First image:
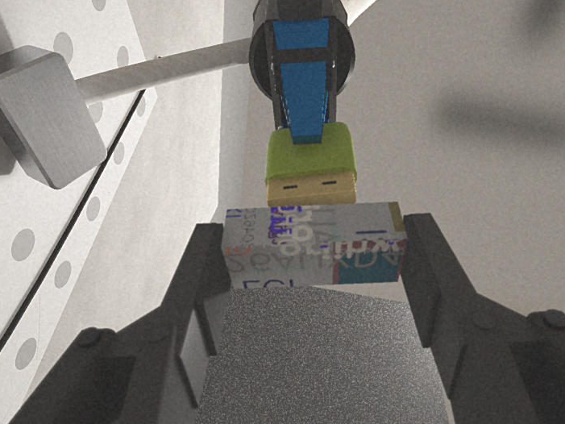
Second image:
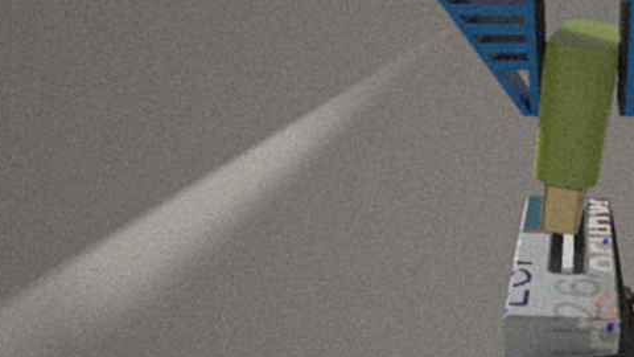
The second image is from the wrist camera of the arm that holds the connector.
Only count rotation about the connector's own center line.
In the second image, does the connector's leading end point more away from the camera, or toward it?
Away
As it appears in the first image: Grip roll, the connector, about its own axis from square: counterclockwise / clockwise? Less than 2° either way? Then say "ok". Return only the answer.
Counterclockwise
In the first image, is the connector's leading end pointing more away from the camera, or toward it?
Toward
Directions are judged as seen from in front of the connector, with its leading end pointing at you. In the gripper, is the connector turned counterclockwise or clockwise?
Counterclockwise
